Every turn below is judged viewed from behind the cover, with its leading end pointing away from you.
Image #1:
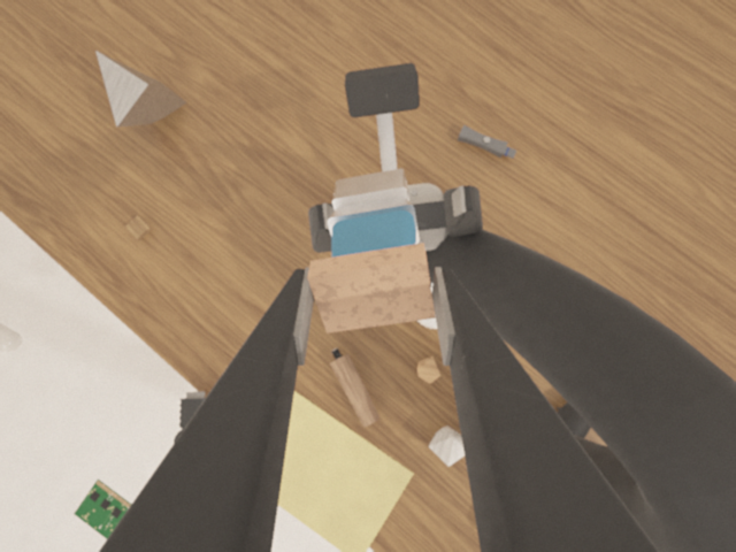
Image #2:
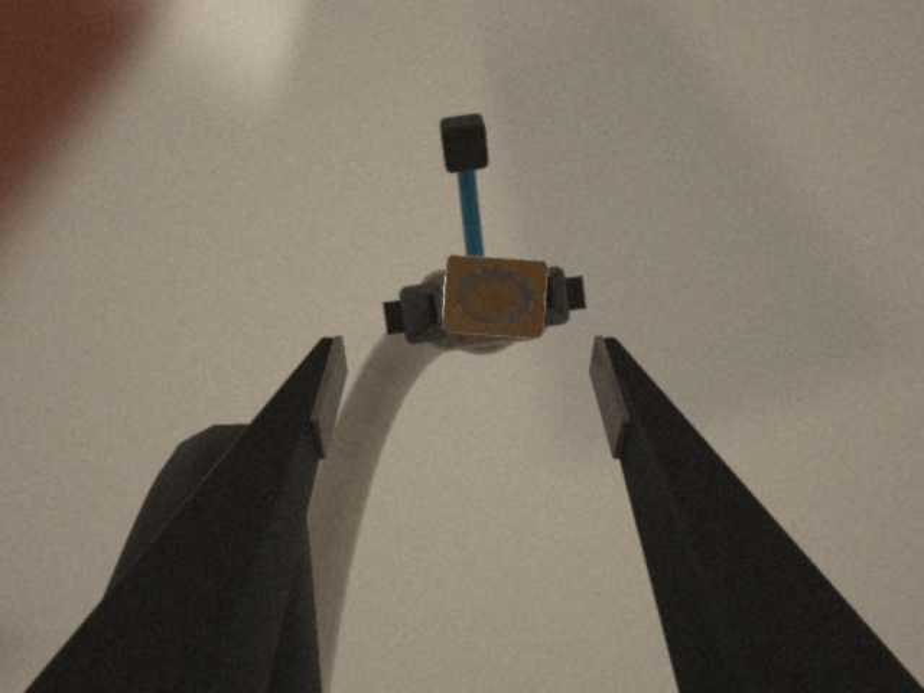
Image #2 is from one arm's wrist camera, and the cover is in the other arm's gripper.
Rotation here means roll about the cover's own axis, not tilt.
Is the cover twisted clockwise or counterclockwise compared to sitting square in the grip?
Counterclockwise
